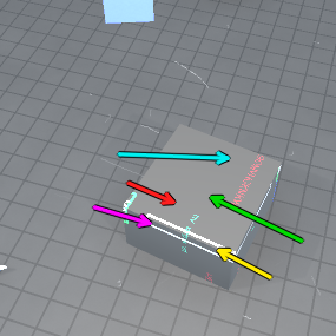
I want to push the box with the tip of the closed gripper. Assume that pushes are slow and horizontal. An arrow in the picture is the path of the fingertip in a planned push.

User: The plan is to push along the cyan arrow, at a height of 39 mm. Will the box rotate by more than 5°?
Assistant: Yes.
